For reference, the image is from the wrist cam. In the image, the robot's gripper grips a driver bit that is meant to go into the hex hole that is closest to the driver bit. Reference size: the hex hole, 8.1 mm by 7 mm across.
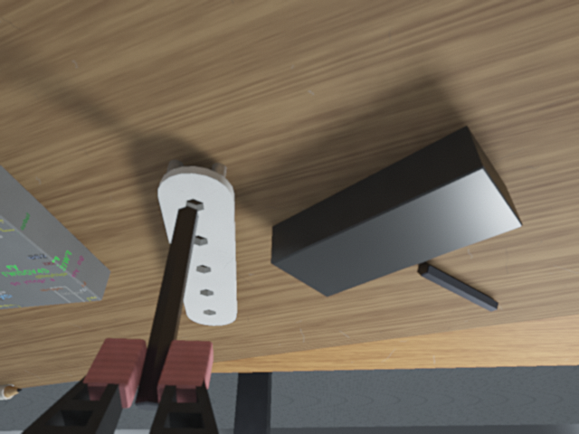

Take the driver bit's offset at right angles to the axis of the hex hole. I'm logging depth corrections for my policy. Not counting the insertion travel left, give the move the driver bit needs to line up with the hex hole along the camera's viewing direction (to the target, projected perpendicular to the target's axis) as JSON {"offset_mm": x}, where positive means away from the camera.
{"offset_mm": 7.1}

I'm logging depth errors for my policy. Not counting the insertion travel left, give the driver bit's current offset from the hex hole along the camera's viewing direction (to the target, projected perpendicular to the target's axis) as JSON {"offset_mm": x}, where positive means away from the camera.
{"offset_mm": -7.1}

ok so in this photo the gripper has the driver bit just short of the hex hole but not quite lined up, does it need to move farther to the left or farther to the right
farther to the right
